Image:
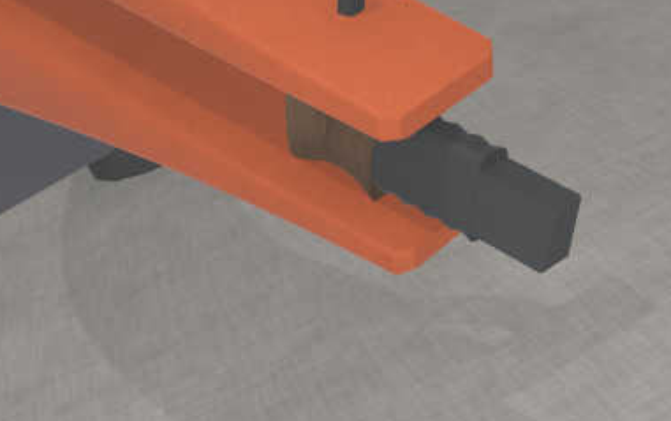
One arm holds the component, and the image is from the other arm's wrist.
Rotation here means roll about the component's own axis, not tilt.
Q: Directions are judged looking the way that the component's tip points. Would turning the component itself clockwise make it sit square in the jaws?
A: yes
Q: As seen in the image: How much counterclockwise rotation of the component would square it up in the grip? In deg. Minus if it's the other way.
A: 13
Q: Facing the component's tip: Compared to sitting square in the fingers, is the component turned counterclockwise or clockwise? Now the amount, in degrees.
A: clockwise, 13°
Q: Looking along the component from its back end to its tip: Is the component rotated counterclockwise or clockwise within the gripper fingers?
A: counterclockwise
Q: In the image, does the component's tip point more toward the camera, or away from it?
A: toward
